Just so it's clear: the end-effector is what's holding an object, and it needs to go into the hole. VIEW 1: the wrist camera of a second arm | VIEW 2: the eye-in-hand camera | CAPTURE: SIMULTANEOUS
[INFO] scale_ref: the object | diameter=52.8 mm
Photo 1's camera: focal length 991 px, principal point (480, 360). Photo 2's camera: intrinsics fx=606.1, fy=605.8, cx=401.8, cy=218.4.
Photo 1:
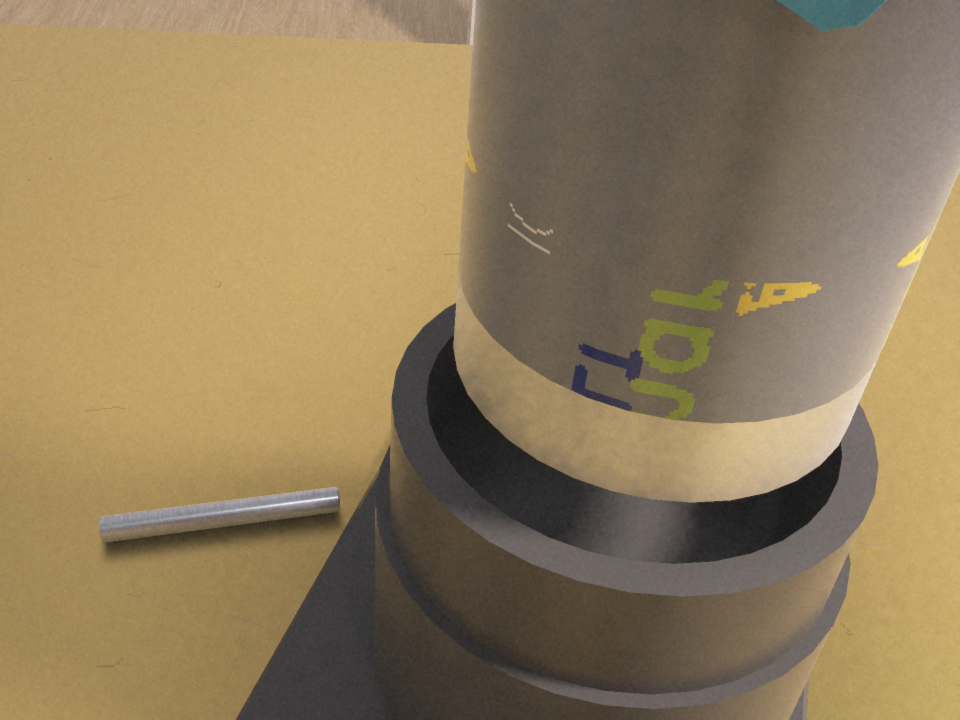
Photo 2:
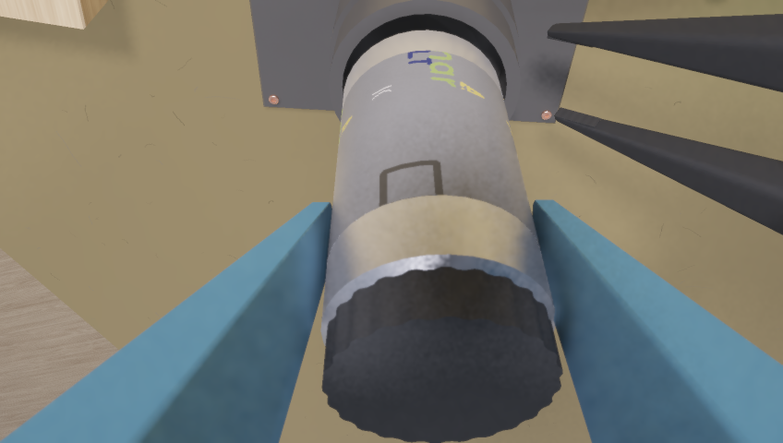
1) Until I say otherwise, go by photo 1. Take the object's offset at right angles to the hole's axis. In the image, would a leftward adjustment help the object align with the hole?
Yes

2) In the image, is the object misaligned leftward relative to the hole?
No

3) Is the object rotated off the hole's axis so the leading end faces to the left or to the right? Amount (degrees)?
0 deg

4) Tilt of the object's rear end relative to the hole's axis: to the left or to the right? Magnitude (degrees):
0 deg

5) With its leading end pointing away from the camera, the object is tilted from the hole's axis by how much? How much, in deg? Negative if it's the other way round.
3

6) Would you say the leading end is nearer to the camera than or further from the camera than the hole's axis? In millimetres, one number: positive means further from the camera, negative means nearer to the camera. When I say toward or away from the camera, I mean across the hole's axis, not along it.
0.8

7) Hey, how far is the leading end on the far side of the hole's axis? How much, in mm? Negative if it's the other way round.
0.8

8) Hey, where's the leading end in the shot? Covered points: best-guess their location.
(648, 363)

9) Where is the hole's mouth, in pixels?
(632, 403)

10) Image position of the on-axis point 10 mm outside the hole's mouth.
(644, 346)

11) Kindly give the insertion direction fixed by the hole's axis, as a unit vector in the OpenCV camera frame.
[-0.07, 0.79, 0.61]

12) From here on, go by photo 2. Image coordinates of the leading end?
(421, 100)

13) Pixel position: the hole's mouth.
(424, 91)

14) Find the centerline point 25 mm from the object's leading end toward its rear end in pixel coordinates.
(424, 145)

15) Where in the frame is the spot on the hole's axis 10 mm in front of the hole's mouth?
(424, 107)

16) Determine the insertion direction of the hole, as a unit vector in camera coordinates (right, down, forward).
[0.03, -0.70, 0.71]

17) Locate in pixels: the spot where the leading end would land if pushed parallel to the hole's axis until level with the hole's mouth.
(421, 89)

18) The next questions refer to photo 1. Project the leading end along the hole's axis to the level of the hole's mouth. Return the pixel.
(639, 401)

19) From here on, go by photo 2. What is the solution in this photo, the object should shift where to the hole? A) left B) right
B

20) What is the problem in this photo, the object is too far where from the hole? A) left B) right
A

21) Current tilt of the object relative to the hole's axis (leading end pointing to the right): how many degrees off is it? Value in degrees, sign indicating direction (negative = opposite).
-3

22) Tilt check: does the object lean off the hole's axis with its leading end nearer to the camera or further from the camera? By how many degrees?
0 deg
